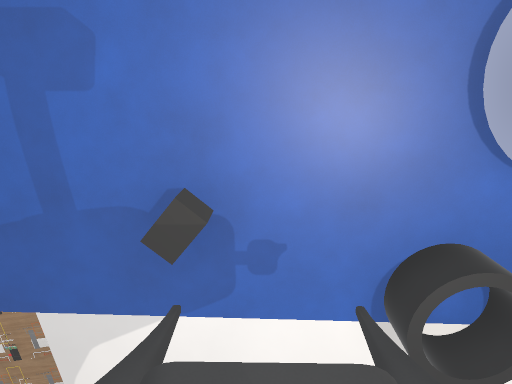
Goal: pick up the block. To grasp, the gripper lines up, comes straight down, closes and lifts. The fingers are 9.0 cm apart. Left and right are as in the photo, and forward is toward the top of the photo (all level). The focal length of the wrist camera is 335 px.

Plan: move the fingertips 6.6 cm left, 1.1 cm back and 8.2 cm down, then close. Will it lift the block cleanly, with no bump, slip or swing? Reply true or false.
false
